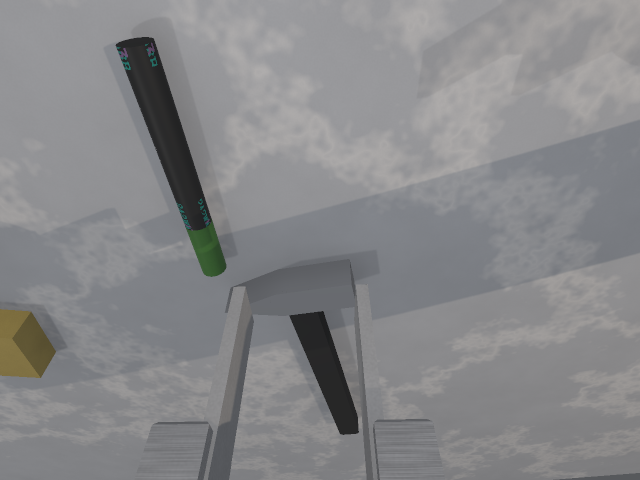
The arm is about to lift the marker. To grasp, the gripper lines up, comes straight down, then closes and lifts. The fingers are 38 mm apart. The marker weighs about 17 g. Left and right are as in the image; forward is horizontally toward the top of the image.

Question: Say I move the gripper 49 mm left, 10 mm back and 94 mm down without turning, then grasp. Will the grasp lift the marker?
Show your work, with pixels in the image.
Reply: Open fingertips: [187, 183] and [254, 181]
Their height above the table: 6 mm
Way in: a finger hits the marker at [176, 178].
Answer: No
